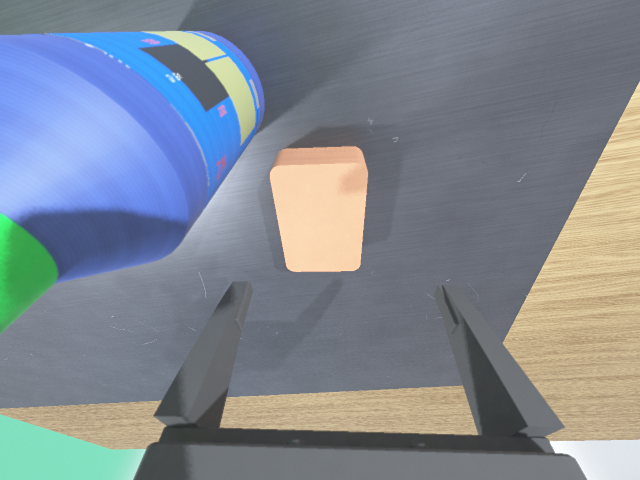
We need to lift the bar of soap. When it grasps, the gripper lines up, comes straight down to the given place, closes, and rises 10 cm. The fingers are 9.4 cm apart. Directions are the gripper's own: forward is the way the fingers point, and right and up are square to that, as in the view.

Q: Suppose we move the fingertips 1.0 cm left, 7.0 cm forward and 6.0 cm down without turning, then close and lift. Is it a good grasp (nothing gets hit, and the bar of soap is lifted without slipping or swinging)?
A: No
